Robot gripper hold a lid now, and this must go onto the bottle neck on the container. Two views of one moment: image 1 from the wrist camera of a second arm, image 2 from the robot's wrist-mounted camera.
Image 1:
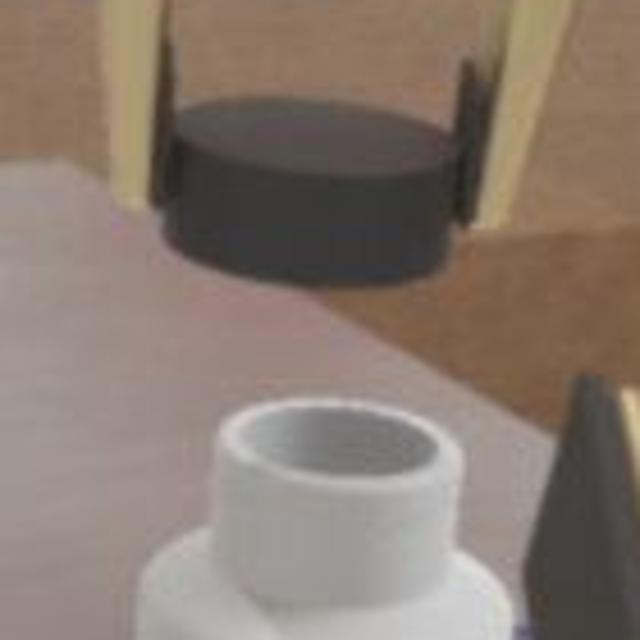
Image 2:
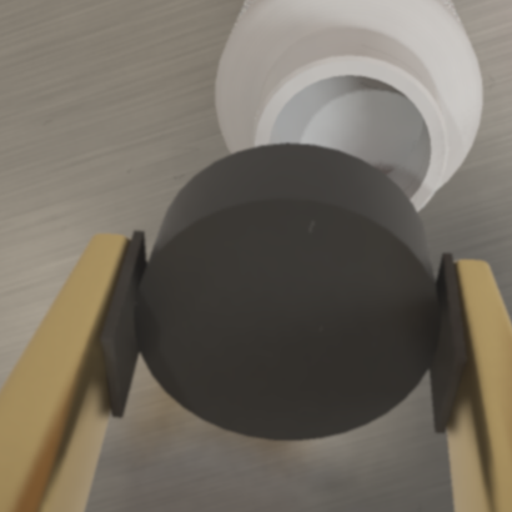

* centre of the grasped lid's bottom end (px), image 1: [304, 243]
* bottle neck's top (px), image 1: [339, 440]
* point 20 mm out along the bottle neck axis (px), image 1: [351, 299]
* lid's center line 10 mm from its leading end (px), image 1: [311, 169]
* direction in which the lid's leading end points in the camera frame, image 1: [-0.09, 0.95, 0.29]
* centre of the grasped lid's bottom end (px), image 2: [294, 263]
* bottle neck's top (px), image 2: [350, 152]
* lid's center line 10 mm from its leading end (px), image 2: [291, 307]
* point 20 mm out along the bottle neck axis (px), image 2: [350, 208]
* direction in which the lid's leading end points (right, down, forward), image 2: [-0.06, -0.50, 0.87]
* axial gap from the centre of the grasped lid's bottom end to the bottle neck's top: 28.8 mm
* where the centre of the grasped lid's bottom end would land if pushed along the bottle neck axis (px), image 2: [304, 174]
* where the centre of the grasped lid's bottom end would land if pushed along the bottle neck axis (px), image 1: [288, 451]
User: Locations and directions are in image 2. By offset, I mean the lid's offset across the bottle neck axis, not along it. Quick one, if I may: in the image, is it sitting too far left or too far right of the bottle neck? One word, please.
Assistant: left
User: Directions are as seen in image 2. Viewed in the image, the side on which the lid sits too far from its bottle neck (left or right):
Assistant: Left
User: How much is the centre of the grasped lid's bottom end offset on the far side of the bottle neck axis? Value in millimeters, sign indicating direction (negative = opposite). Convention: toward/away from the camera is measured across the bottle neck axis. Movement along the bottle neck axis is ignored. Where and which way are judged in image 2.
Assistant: +4.5
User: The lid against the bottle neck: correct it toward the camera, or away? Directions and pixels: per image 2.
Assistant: toward the camera
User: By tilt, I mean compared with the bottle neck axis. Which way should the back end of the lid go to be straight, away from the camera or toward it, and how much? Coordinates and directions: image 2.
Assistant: Toward the camera, 2 degrees.
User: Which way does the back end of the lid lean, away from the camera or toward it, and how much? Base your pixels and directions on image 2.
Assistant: Away from the camera, 2 degrees.
